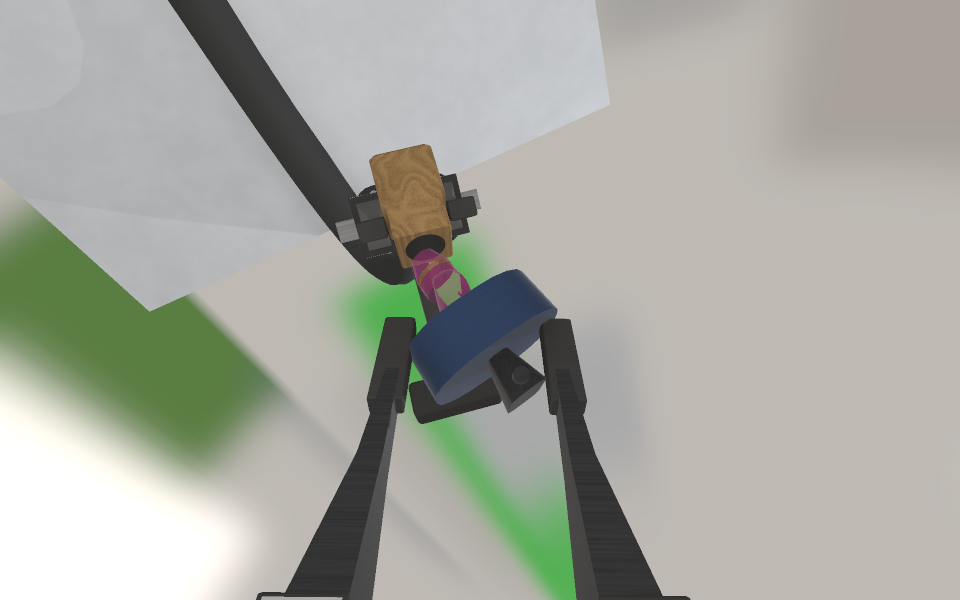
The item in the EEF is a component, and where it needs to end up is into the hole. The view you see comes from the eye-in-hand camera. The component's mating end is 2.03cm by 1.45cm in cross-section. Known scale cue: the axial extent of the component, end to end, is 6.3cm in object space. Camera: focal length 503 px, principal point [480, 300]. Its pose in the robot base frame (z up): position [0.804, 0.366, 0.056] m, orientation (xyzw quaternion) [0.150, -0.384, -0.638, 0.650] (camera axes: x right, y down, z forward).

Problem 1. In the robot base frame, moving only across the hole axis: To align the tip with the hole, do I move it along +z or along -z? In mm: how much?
0 mm
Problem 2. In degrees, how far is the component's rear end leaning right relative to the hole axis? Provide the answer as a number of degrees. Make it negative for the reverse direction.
19.4
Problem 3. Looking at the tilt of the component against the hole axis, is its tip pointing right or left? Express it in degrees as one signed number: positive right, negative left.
-19.4
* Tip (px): [423, 258]
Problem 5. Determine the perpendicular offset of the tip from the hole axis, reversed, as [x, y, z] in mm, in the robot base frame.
[-0.7, -1.9, 0.3]
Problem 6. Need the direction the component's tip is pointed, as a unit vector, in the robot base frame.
[-0.67, 0.53, -0.52]
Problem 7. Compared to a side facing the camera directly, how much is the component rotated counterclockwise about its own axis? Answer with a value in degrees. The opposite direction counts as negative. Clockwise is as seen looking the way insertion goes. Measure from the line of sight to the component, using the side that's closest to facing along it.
-9.7
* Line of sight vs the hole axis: 63.6°
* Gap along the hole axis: 4 mm
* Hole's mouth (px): [425, 248]
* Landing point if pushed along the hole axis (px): [420, 249]
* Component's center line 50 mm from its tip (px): [502, 365]
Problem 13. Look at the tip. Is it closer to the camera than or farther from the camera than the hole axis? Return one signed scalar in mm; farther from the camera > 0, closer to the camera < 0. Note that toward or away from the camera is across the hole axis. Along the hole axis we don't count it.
0
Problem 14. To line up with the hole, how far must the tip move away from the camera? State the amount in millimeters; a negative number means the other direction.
0
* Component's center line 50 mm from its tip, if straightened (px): [458, 387]
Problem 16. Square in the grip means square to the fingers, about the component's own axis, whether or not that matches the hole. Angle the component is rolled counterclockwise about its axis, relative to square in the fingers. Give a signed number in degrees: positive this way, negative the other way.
0.1
